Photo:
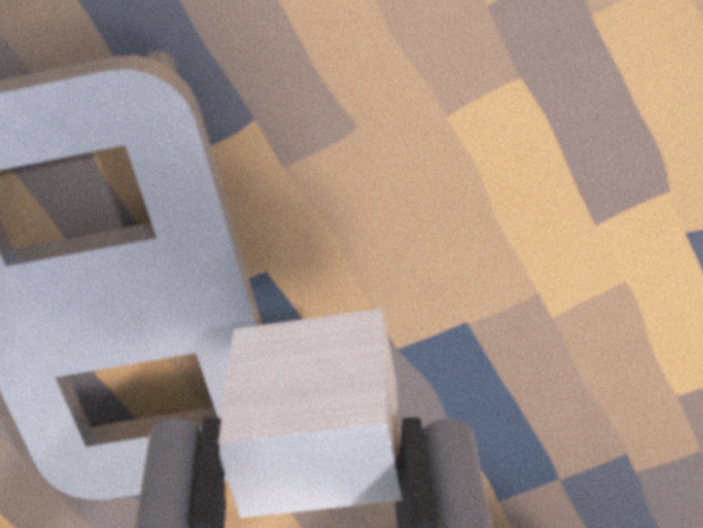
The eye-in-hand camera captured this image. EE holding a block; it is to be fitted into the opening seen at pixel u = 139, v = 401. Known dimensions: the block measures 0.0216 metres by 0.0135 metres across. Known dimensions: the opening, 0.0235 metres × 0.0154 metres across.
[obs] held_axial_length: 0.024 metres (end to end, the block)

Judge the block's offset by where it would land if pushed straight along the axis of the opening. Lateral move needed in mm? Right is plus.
-26.4 mm
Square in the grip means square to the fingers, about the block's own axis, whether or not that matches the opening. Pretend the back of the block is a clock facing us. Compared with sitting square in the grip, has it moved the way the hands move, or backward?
It has moved backward, 12°.
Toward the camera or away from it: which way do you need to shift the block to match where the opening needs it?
Away
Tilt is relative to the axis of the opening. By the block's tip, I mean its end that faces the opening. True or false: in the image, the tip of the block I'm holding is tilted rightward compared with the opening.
True
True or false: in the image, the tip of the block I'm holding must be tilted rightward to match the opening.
False
